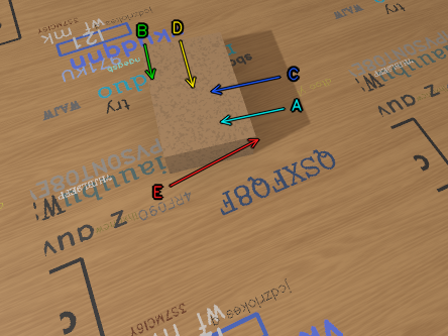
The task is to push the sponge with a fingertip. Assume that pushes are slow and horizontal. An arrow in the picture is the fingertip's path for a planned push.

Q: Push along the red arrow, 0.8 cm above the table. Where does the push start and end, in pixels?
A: From (170, 185) to (257, 139)

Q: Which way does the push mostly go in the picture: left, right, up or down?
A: right

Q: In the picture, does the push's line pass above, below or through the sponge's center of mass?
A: Below it

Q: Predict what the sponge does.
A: It slides, and turns counterclockwise by about 15° (seen from above).
